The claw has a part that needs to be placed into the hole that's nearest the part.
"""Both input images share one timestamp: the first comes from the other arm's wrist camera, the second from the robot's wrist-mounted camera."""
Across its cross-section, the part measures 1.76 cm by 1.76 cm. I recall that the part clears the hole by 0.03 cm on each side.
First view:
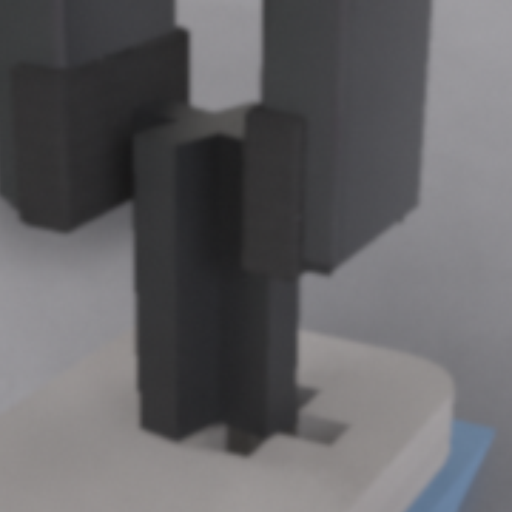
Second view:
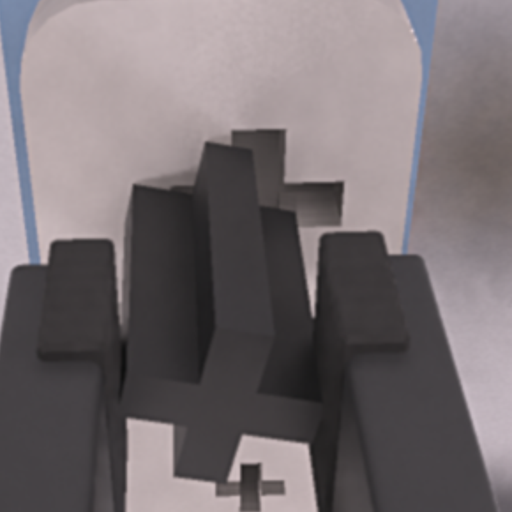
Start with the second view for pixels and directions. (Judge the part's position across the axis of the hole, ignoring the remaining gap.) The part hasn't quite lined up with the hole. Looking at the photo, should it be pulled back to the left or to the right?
It should be pulled back to the right.
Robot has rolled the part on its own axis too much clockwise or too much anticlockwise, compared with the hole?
clockwise
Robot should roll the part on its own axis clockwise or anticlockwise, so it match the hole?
anticlockwise
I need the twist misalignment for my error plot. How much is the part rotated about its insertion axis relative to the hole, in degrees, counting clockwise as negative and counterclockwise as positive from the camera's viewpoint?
-13°
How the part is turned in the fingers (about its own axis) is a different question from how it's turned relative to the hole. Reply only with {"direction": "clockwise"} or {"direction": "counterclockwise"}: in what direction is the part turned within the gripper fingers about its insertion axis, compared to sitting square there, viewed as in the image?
{"direction": "clockwise"}
